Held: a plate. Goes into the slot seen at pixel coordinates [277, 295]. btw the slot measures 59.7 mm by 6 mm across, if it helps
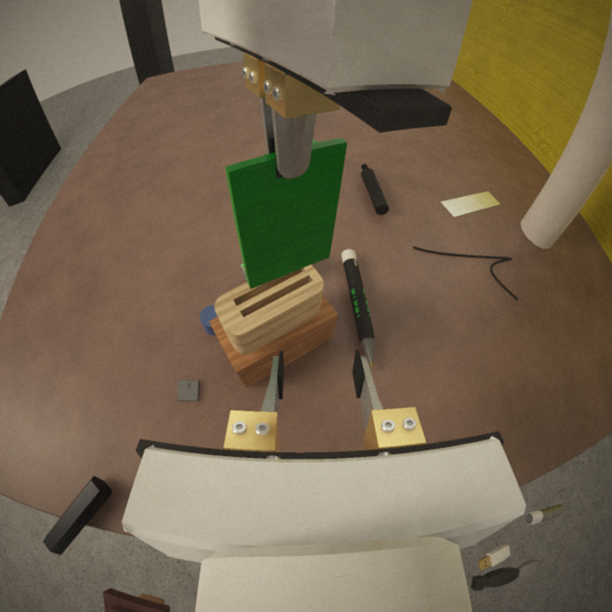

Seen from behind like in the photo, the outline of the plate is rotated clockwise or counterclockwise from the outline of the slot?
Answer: clockwise

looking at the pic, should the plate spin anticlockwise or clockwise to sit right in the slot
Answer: anticlockwise

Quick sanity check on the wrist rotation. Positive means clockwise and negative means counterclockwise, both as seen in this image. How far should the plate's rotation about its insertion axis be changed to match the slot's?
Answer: -5°

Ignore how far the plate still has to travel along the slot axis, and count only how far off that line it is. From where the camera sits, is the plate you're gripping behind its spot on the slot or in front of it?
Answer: Behind

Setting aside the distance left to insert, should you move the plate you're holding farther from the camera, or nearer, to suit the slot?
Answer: Nearer

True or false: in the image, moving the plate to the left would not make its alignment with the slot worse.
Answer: True

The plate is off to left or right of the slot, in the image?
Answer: Right
